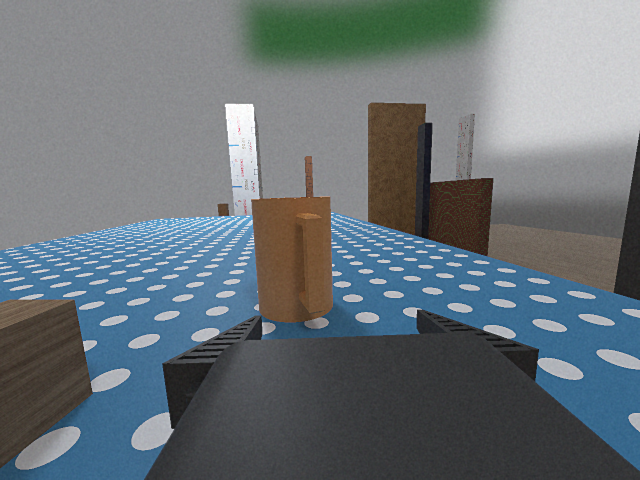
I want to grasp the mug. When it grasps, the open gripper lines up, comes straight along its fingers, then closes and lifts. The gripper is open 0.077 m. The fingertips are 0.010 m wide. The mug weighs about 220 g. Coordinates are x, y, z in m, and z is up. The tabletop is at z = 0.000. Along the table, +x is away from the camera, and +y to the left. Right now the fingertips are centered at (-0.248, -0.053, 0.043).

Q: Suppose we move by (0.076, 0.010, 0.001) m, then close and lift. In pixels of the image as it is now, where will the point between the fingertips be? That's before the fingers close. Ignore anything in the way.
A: (319, 275)

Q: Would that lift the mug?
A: Yes.
